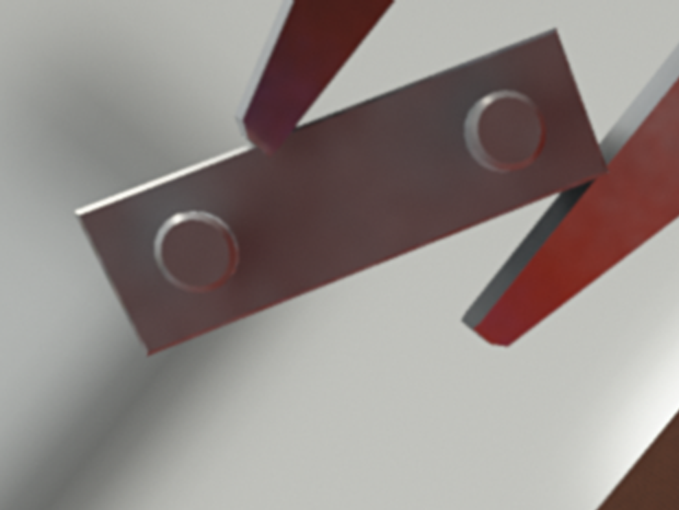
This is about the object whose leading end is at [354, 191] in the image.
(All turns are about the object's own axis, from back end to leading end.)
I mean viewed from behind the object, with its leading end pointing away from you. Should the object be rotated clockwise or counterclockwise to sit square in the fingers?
Clockwise

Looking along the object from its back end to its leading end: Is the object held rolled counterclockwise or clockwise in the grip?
Counterclockwise

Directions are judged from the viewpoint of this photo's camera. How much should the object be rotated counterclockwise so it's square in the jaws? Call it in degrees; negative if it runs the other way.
+28.0
